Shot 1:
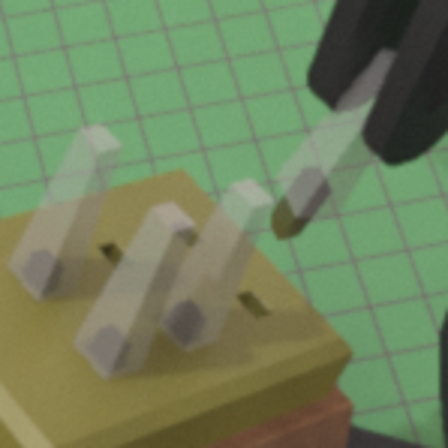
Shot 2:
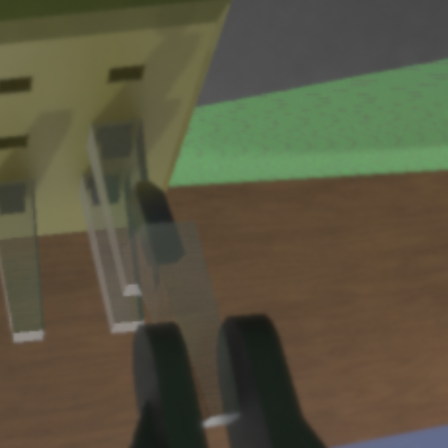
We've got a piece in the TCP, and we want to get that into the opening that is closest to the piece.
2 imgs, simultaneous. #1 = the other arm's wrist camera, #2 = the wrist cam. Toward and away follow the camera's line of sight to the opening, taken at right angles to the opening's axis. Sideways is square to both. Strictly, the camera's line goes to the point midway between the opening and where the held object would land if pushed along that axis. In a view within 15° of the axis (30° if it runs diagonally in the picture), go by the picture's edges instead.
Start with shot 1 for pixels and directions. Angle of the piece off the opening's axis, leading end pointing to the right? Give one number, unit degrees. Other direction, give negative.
-6
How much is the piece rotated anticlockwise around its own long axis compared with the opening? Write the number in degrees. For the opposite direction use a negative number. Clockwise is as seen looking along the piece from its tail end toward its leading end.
-16
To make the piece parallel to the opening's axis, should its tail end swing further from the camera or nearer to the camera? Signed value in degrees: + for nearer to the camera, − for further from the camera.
-3
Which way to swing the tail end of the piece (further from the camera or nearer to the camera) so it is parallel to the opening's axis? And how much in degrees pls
further, 3 degrees
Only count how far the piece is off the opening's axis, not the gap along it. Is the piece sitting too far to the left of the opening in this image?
Yes
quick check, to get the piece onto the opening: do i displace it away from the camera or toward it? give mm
away from the camera, 2.6 mm
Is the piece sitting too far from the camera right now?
No
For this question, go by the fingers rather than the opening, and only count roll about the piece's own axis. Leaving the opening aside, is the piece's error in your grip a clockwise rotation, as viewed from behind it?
Yes
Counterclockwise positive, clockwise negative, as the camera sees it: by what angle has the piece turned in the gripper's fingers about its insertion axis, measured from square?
-16°
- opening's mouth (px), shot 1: [253, 304]
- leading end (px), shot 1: [277, 233]
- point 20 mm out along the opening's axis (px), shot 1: [319, 181]
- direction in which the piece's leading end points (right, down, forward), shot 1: [-0.38, 0.60, 0.70]
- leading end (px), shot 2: [141, 184]
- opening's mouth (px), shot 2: [126, 74]
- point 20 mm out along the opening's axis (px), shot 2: [155, 228]
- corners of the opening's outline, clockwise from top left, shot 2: [110, 68], [145, 65], [142, 79], [107, 83]
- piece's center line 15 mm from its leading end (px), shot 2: [181, 303]
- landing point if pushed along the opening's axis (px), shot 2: [123, 89]
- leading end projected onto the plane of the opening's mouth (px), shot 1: [237, 310]
